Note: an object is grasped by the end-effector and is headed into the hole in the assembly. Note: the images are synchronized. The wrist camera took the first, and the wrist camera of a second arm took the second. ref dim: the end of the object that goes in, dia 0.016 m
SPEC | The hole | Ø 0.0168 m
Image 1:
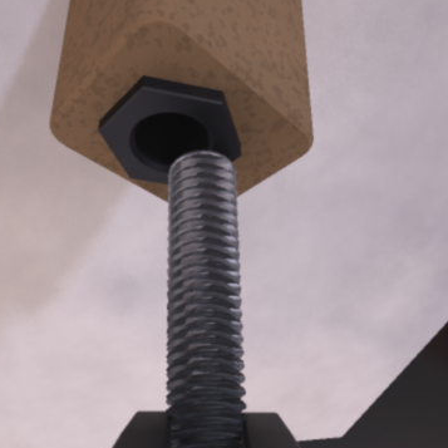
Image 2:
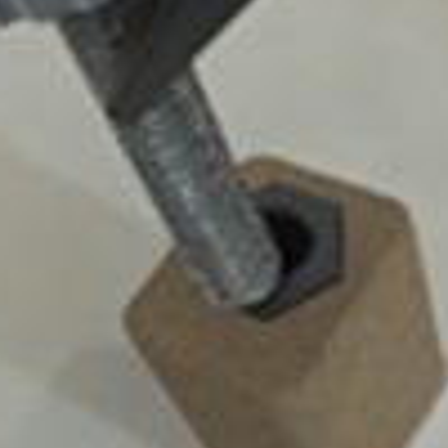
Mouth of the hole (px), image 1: [171, 145]
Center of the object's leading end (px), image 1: [202, 172]
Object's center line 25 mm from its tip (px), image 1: [203, 265]
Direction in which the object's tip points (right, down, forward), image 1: [-0.02, -0.92, 0.38]
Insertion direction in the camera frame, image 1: [0.01, -0.92, 0.38]
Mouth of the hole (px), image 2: [268, 242]
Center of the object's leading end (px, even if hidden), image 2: [238, 273]
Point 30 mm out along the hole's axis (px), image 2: [224, 138]
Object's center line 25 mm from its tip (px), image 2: [198, 192]
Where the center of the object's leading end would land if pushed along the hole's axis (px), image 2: [241, 280]
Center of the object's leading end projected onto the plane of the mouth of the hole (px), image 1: [202, 165]

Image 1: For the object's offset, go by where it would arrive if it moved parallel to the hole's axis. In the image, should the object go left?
Yes

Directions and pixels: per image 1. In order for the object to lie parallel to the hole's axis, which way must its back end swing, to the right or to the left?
Left

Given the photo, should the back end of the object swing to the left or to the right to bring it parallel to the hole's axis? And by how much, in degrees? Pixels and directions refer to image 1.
2° left

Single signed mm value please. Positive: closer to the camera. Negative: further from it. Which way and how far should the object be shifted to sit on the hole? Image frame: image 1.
6.0

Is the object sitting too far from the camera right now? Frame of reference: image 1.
Yes

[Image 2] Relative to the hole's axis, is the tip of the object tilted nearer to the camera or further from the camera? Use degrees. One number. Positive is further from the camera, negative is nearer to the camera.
2
